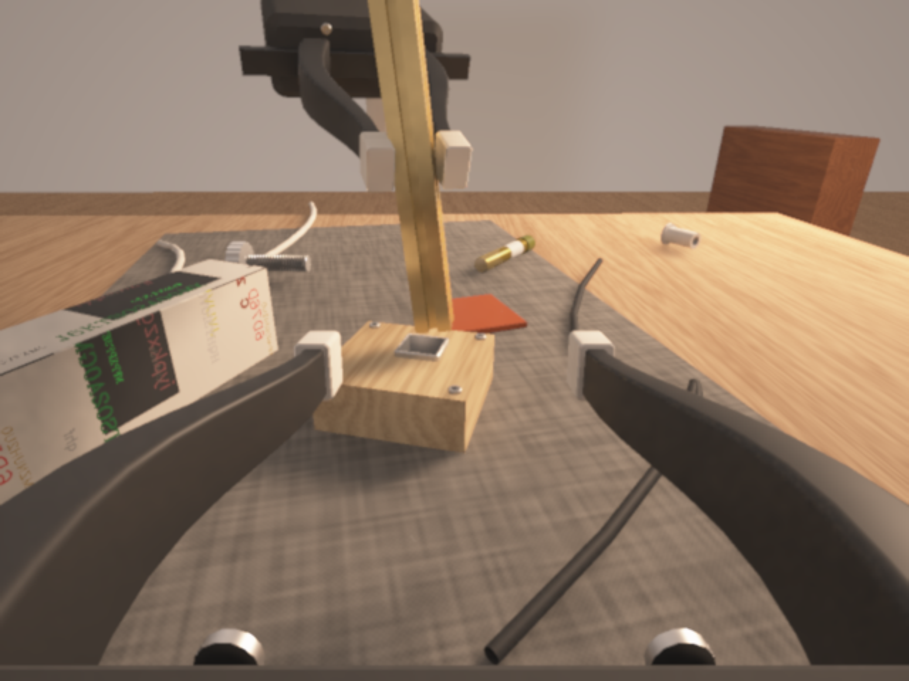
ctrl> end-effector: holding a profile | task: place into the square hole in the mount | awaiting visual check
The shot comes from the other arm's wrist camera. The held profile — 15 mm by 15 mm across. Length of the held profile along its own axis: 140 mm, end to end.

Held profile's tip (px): x=435, y=325
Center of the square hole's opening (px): x=422, y=344
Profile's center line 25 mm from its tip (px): x=428, y=269
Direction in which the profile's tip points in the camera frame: [0.10, 0.91, 0.39]
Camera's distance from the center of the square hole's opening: 23.0 cm
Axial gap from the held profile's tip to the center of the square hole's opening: 7.6 mm
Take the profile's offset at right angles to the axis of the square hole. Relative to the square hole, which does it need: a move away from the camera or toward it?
toward
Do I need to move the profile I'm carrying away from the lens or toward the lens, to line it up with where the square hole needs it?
I need to move it toward the lens.
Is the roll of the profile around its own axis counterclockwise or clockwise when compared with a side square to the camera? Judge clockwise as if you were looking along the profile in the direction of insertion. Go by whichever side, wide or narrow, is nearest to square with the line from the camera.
Clockwise
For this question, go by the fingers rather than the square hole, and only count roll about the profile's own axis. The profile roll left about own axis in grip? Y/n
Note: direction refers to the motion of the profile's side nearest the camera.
Yes
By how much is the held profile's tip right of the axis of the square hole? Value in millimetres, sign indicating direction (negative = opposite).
5.6
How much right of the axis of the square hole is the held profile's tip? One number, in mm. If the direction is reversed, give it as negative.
5.6
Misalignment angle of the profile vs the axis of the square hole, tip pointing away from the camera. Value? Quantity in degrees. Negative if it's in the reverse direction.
-2
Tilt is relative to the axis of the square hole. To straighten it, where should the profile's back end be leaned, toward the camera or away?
It should be leaned toward the camera.
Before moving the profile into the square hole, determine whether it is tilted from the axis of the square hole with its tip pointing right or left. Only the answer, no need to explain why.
Right
